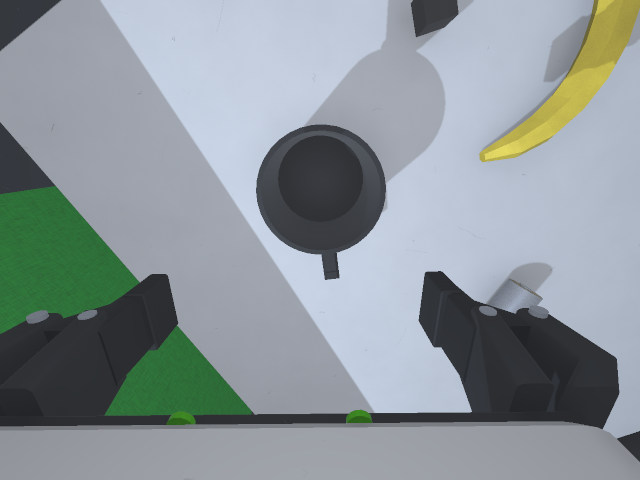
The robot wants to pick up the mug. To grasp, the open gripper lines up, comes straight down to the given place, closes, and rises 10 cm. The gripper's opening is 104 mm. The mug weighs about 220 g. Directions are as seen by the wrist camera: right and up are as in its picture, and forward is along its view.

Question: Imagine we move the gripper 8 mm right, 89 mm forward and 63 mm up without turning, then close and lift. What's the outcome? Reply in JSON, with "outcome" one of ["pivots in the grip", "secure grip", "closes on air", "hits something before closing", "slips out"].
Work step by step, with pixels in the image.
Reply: Open fingertips: (249, 189) and (387, 187)
Their height above the table: 55 mm
Way in: clear.
The fingers overlap it by 25 mm from their tips.
Width at the pads: 85 mm
Once gripped, the pads press on it head-on.
Weight: about 220 g
Center of mass: (321, 191), 5 mm horizontally from the middle of where it's gripped
The pads can hold that.
Answer: {"outcome": "secure grip"}

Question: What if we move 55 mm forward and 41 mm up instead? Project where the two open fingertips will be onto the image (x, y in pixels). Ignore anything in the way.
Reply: (221, 214) and (388, 212)

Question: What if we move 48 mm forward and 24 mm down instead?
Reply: (217, 322) and (390, 320)

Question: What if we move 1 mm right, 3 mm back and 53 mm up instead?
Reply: (172, 171) and (425, 168)

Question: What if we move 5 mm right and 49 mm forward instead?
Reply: (227, 281) and (399, 279)
